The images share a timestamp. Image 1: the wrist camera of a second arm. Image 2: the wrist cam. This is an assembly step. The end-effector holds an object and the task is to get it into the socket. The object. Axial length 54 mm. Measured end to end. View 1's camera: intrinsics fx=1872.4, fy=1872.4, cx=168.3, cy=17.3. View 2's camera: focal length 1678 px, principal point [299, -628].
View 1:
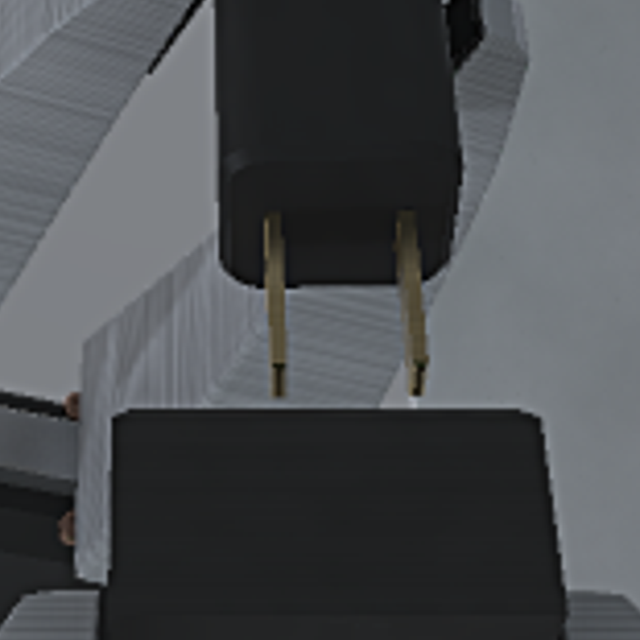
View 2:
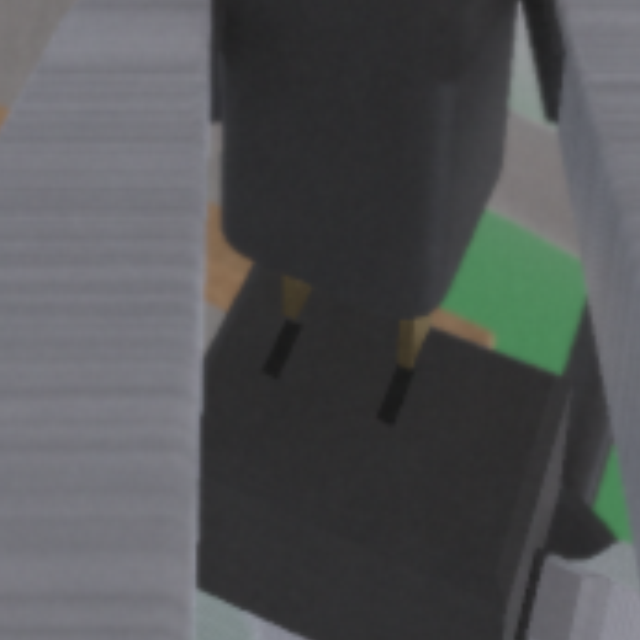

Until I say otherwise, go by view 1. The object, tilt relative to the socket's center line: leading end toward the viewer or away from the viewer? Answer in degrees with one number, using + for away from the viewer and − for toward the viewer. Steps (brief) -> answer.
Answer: Leading end at [348, 383]
30 mm back along its center line: [330, 116]
If it were straight, that would be at [330, 116]
The difference has a component of 0.0 px away from the viewer
At about 5.81 px/mm, that's 0.0 / 5.81 = 0.0 mm
Its rear end leans asin(0.0 / 30) = 0° that way
=> 0
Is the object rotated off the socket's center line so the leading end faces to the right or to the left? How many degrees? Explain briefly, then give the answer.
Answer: Leading end at [348, 383]
30 mm back along its center line: [330, 116]
If it were straight, that would be at [330, 116]
The difference has a component of 0.0 px to the right
At about 9.91 px/mm, that's 0.0 / 9.91 = 0.0 mm
Its rear end leans asin(0.0 / 30) = 0° that way
=> 0°
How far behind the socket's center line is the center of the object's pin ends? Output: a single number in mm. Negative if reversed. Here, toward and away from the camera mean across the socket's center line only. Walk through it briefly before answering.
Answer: View 1: leading end at [348, 383], socket at [364, 453]
View 2: leading end at [357, 319], socket at [338, 371]
Let g be the gap along the axis, d the offset away from view 1's camera, and s the offset to the right in view 1
s ≈ -1.0 mm
In view 1 it looks 6.3 mm out along the axis: 0.9 g - 0.44 d = 6.3
In view 2 it looks 1.7 mm across the axis (right is positive): -0.42 d - 0.91 s = 1.7
Solving: g = 6.1 mm, d = -1.9 mm
=> -1.9
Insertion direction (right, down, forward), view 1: [0.00, 0.78, -0.63]
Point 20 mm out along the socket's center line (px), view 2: [345, 229]
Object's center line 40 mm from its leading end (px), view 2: [374, 15]
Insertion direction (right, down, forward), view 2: [-0.03, 0.93, 0.36]
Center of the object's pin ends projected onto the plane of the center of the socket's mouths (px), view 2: [355, 361]
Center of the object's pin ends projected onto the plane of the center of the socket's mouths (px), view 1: [352, 444]
